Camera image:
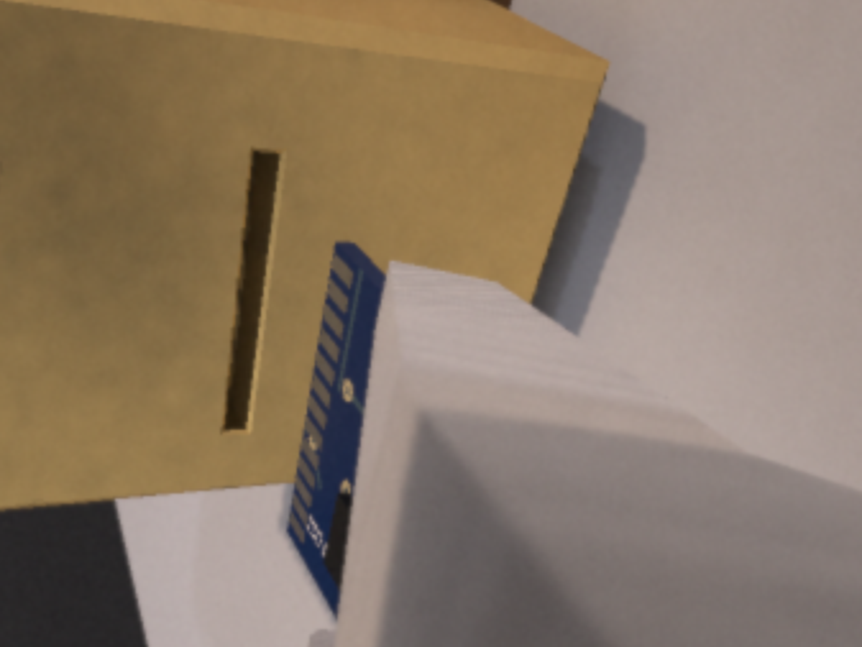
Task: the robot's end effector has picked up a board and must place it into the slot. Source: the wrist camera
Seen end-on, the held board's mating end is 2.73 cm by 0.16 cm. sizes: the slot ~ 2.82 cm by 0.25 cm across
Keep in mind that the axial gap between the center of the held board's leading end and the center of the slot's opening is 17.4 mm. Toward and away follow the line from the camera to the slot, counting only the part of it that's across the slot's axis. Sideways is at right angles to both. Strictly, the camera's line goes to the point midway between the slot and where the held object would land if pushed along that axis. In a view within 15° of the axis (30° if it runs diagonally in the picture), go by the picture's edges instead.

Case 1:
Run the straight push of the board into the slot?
Yes. It's lined up and straight, so guide it straight in.

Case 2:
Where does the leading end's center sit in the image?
[315, 401]

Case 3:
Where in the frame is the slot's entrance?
[250, 307]

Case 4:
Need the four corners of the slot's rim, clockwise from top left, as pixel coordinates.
[254, 152], [281, 154], [247, 431], [224, 432]

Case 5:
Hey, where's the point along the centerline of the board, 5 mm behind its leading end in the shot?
[338, 433]

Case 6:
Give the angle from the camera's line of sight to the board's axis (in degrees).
38

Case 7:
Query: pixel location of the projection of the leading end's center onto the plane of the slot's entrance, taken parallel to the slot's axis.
[249, 306]
